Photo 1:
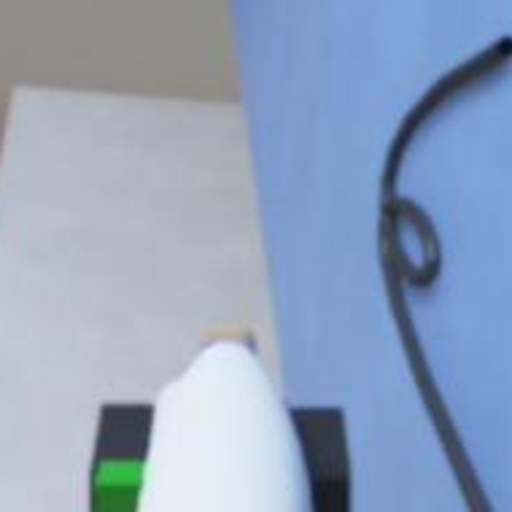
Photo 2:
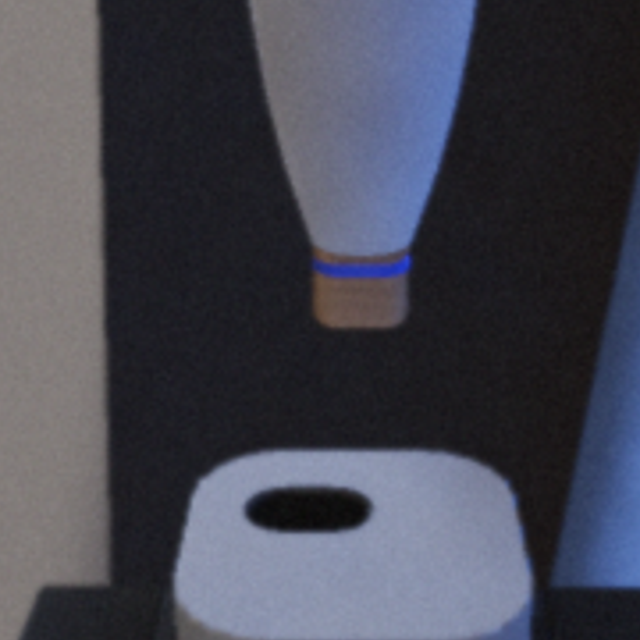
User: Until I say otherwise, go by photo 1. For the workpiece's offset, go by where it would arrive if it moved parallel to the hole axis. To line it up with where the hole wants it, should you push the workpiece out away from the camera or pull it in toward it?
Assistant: Push out
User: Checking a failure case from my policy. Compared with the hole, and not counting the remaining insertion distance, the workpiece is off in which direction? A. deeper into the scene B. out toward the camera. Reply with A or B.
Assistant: B
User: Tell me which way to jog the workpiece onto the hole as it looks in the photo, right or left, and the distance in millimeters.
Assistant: Left, 3.6 millimeters
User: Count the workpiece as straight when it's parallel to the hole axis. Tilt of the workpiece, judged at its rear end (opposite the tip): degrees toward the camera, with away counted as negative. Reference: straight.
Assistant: -2°
